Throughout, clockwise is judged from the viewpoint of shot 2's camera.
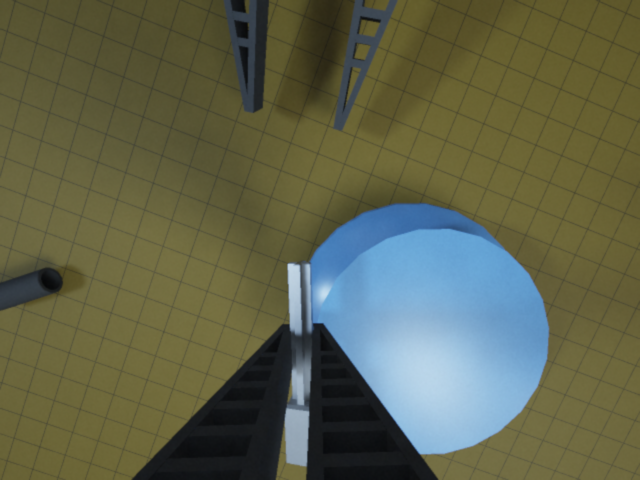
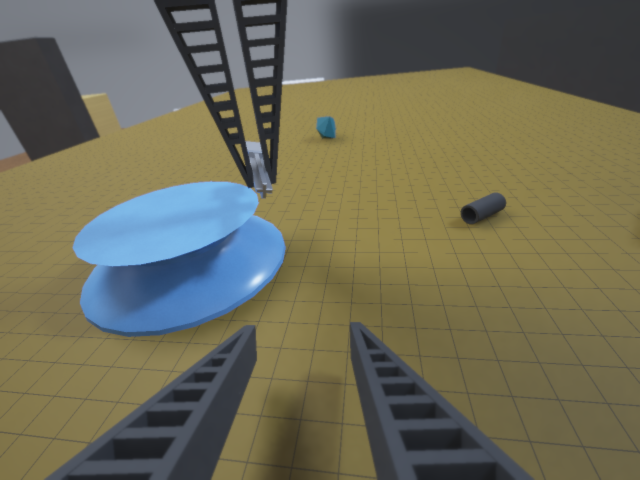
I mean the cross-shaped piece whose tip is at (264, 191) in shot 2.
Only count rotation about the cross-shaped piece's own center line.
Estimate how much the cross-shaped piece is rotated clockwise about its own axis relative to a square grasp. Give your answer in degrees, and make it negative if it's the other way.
15
